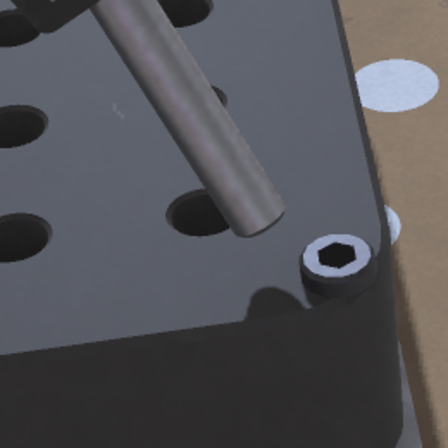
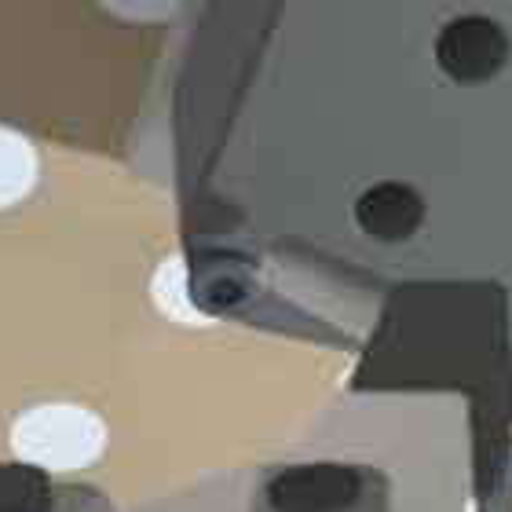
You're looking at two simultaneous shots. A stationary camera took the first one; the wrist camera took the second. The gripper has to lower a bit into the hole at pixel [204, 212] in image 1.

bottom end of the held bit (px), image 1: [263, 224]
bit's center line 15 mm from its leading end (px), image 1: [175, 86]
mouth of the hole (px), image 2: [387, 213]
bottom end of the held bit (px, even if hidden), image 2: [284, 262]
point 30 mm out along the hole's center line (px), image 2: [452, 439]
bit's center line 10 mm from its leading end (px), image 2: [348, 295]
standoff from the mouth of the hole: 4.5 mm
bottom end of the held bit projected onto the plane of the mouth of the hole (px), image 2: [279, 233]
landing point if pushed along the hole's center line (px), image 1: [267, 261]

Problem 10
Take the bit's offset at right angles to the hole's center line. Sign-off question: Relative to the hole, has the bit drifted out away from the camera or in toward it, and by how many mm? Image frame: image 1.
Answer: In toward the camera, 8.4 mm

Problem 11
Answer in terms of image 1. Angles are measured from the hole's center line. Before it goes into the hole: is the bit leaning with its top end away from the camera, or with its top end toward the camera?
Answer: away

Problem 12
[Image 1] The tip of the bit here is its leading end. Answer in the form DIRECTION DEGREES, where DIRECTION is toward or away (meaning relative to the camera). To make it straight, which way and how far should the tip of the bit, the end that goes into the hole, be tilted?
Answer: away 19

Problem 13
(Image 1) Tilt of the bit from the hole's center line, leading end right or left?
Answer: right

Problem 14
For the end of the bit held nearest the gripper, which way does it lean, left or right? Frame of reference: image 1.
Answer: left

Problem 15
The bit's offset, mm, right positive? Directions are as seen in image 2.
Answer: -9.9 mm

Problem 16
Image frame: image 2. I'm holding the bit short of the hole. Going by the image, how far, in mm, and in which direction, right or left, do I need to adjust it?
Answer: 9.9 mm, right
